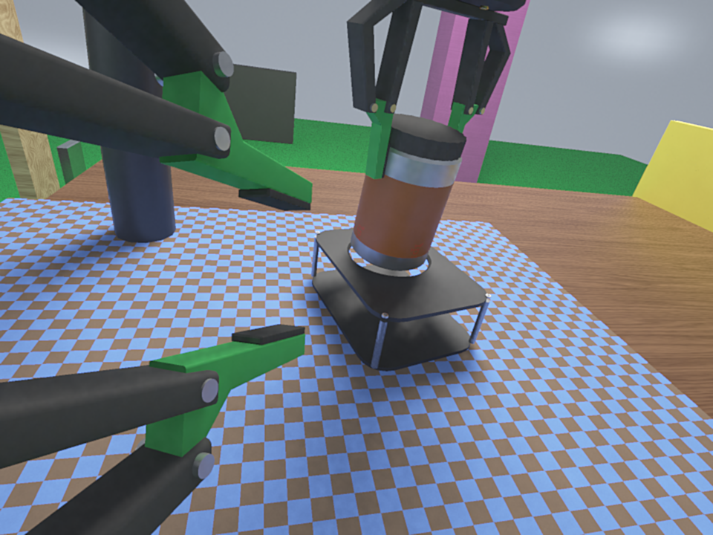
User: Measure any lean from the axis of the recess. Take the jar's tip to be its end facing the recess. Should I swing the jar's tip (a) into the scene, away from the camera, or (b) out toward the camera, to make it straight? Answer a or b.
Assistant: b

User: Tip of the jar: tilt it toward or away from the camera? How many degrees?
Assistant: Toward, 3.5°

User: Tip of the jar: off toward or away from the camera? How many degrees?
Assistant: Away, 3.5°

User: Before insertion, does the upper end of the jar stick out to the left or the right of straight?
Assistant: right

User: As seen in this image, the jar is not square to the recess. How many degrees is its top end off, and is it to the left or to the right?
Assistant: 4.6 degrees, to the right

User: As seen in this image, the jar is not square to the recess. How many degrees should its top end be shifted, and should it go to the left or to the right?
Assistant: 4.6 degrees, to the left

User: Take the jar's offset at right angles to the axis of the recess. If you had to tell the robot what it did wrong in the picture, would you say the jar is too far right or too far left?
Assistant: I'd say it's too far left.

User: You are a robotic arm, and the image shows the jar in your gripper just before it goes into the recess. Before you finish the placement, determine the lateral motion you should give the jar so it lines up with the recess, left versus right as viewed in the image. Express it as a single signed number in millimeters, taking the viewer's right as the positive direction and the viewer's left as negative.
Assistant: +1.7 mm

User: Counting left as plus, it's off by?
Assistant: 1.7 mm
